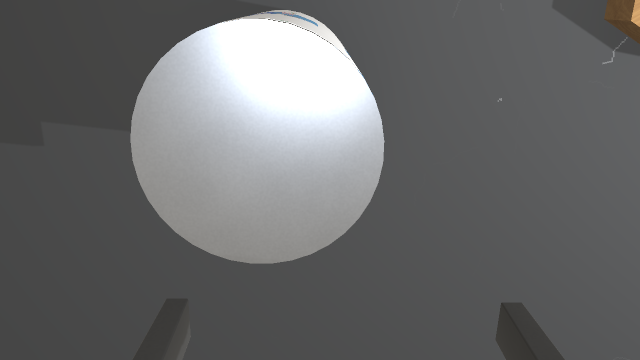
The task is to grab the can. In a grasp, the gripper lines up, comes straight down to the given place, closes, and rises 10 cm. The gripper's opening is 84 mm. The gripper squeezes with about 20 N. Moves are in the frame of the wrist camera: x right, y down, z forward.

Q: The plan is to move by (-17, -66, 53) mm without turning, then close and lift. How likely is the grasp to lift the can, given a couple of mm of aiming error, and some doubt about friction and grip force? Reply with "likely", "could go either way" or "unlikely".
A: likely
